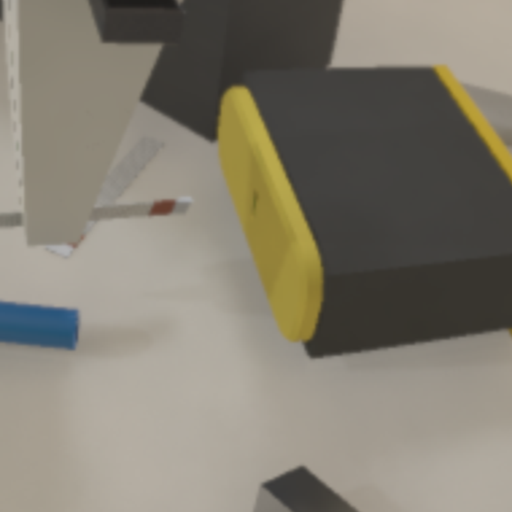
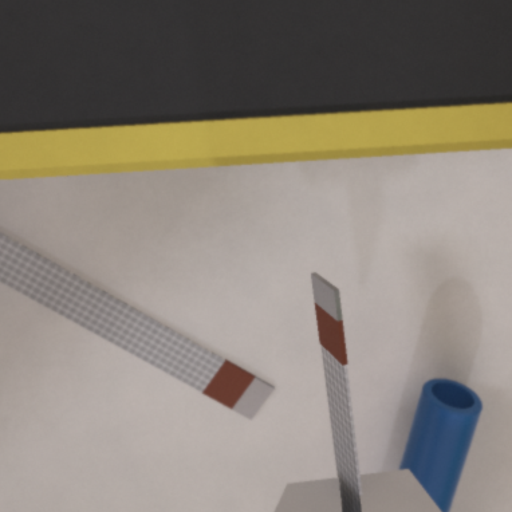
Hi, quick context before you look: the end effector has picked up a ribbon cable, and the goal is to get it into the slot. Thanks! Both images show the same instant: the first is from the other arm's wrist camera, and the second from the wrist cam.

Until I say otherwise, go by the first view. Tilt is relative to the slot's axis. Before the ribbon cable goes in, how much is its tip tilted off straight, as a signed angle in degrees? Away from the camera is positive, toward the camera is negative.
+5°
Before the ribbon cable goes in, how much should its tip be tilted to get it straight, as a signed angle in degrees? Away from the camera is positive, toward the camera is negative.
-5°
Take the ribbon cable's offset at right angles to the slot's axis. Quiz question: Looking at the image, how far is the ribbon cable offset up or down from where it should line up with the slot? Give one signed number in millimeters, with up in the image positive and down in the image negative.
+1.3 mm
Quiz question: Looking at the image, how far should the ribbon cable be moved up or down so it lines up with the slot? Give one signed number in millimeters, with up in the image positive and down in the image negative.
-1.3 mm
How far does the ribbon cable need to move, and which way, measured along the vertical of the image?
1.3 mm toward the bottom
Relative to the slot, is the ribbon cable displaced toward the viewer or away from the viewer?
Toward the viewer
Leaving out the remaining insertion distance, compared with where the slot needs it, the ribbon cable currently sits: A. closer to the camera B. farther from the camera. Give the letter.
A
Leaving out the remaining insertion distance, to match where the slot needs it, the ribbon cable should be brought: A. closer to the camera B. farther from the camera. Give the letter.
B
